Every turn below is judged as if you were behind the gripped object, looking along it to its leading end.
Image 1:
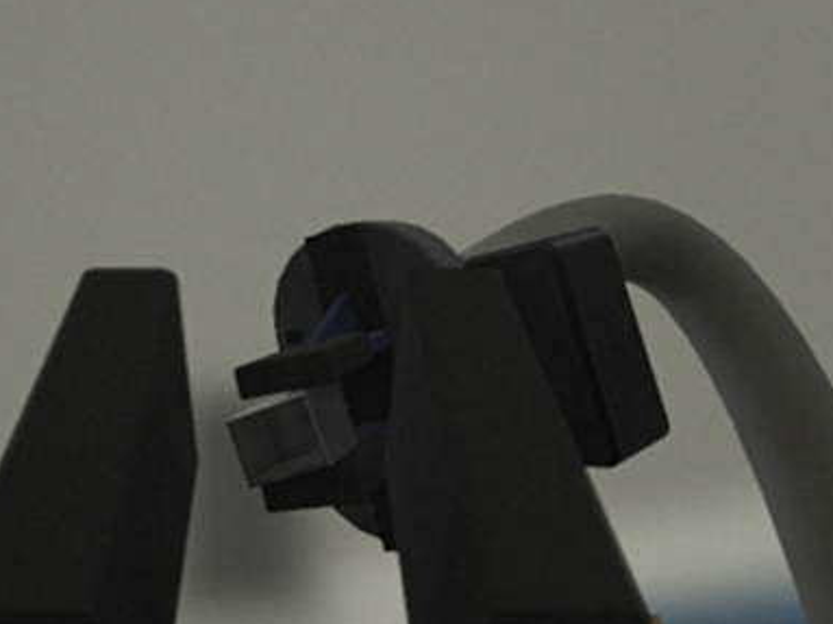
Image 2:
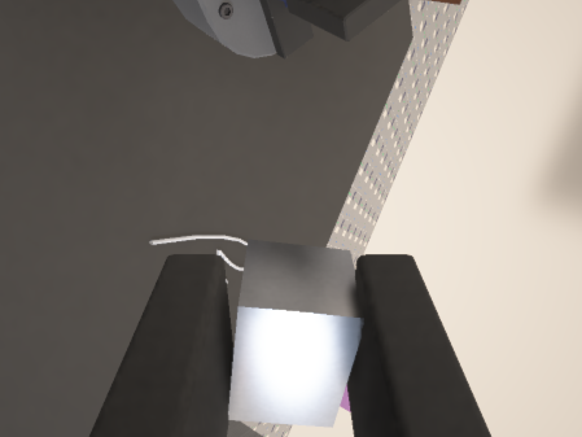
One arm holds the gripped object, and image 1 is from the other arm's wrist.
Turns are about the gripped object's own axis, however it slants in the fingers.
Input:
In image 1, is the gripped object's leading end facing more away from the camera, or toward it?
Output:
toward
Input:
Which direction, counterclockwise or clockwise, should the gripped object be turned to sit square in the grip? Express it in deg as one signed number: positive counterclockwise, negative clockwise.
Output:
8
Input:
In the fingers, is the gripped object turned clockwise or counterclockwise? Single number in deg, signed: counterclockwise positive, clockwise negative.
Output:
-8
